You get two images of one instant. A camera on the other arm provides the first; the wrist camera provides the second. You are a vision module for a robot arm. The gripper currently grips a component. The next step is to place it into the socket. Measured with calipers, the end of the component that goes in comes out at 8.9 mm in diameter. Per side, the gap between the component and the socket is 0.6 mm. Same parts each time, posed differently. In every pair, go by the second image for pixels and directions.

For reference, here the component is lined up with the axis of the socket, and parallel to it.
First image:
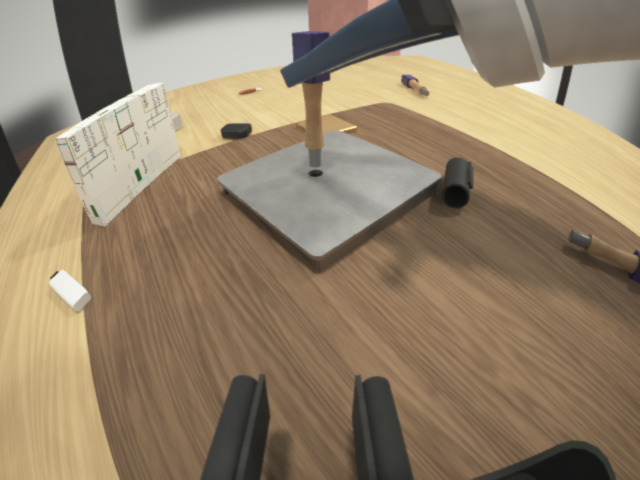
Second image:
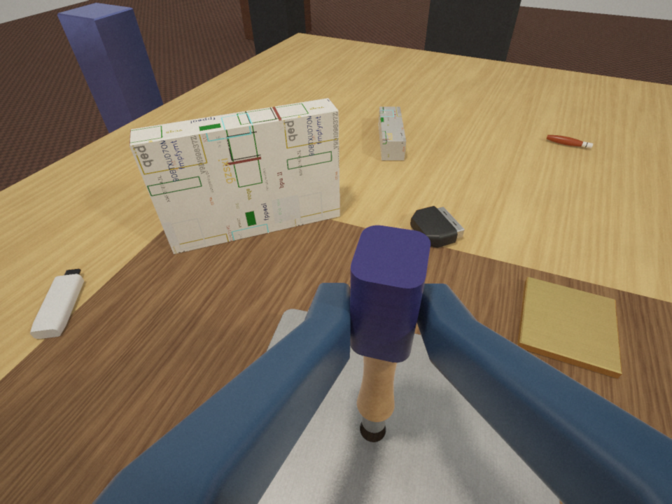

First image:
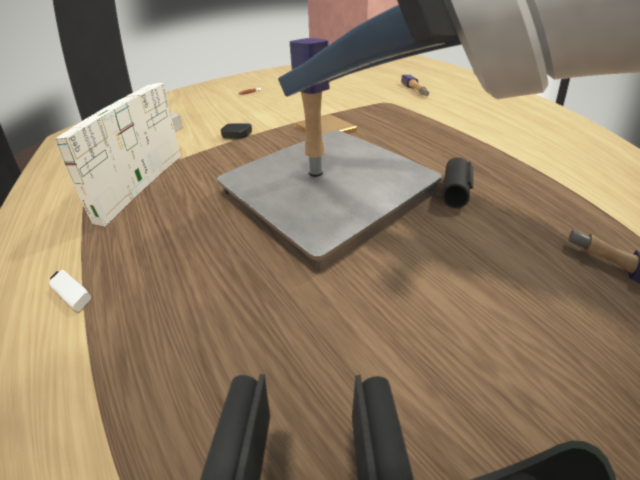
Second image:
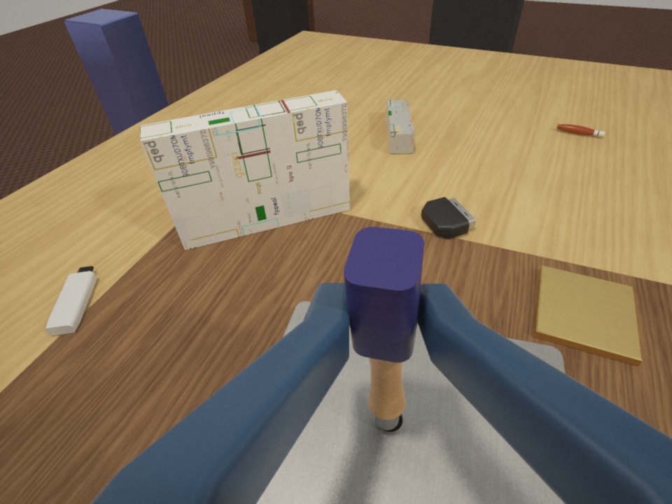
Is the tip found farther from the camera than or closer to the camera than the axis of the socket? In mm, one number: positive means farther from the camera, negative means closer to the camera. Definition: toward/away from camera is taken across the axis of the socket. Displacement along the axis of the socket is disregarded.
-1.3
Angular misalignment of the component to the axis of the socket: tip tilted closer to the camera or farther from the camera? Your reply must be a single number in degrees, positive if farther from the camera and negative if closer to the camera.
1
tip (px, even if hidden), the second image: x=386, y=418

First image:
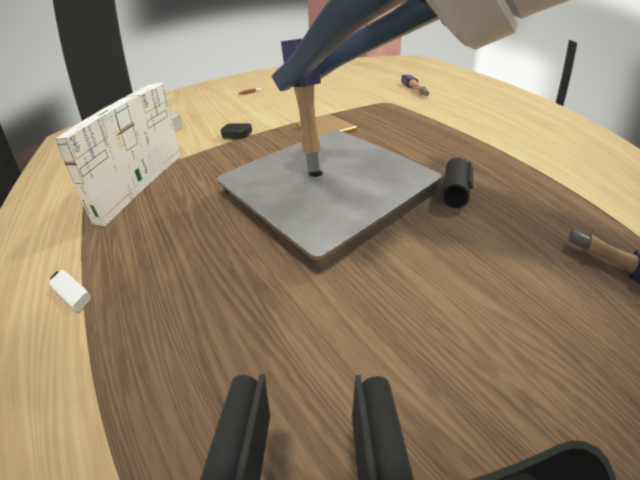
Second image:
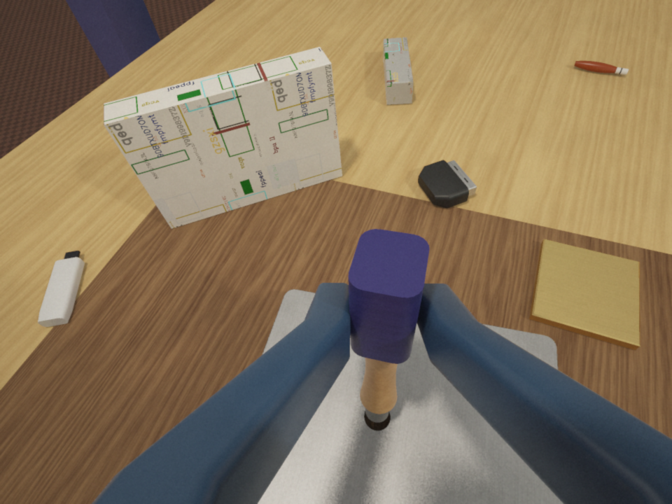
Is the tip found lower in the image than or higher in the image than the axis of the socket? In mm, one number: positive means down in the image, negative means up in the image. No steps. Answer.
-1.4
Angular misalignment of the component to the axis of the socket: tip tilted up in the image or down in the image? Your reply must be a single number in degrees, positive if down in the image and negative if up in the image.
7
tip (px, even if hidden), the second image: x=377, y=411

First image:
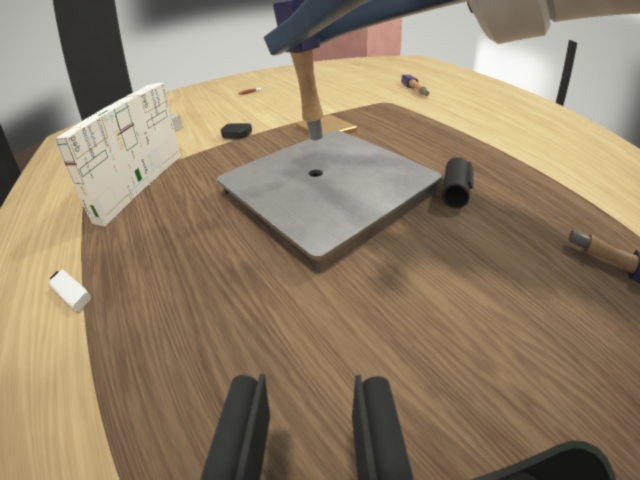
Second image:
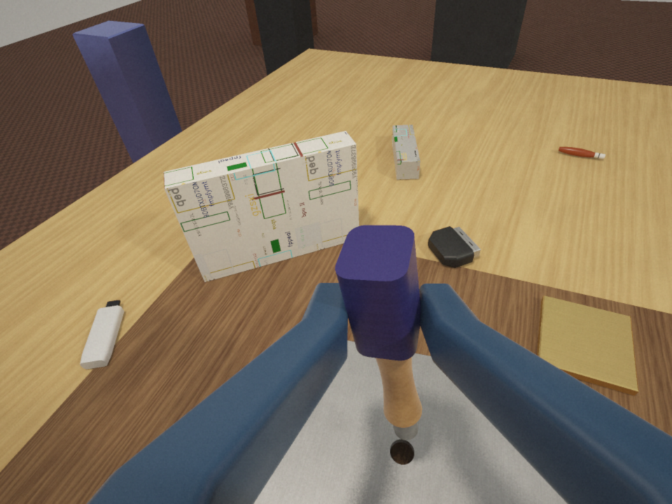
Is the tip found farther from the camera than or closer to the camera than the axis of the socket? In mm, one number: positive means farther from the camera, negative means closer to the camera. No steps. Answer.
-1.6
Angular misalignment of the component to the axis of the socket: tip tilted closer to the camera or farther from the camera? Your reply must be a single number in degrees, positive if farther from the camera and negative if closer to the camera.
-1
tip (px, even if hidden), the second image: x=406, y=428

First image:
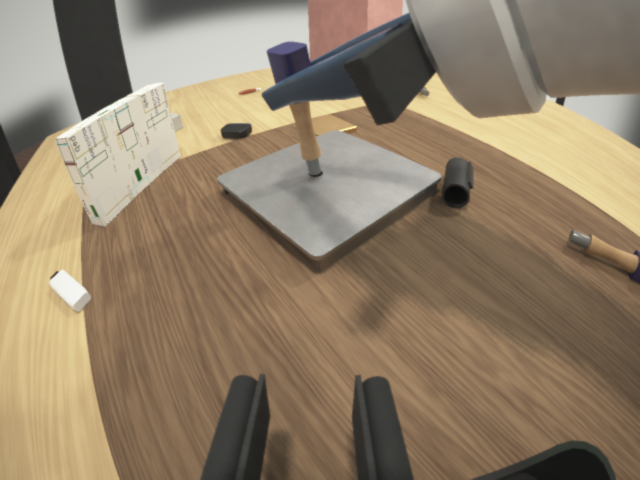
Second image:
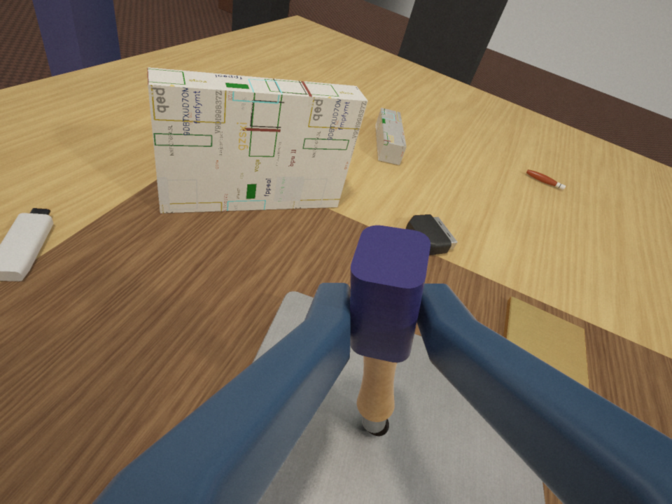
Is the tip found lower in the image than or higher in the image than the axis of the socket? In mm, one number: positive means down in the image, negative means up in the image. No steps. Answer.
0.9
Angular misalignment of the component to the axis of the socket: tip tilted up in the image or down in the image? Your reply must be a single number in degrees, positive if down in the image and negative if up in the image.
0
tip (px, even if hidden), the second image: x=373, y=421
